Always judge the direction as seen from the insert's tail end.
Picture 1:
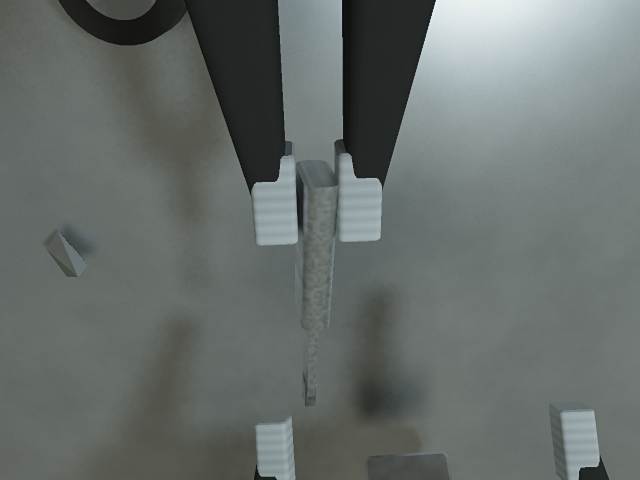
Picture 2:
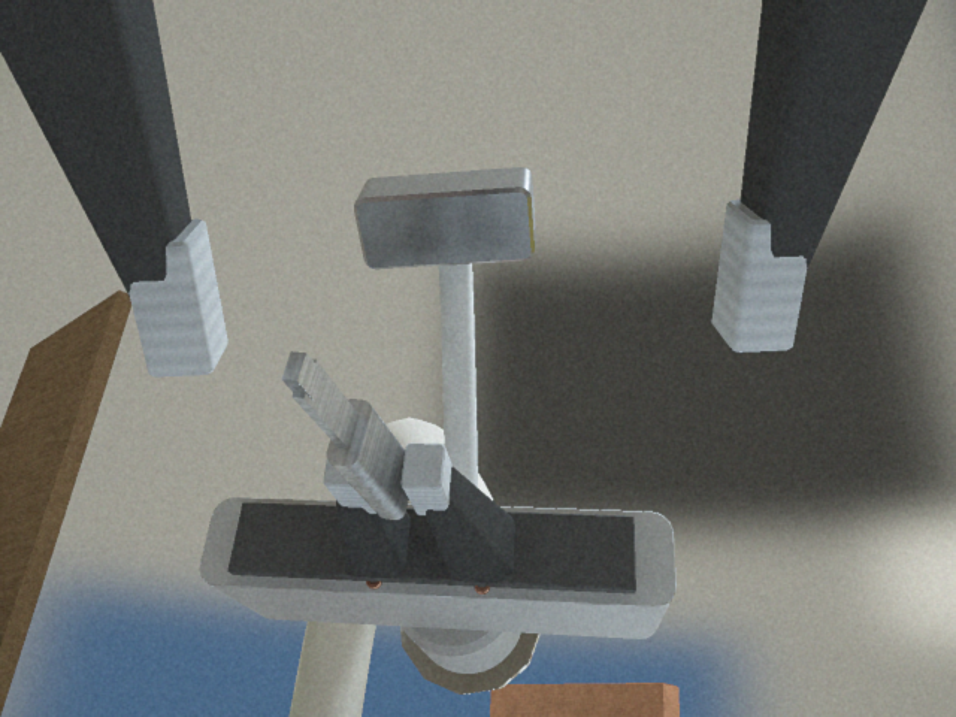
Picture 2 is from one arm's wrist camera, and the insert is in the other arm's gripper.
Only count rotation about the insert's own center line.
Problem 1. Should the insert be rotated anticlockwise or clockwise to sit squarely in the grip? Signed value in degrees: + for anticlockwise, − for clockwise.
-8
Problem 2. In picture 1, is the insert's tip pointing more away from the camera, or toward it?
Away
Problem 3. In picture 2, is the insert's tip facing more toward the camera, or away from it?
Toward
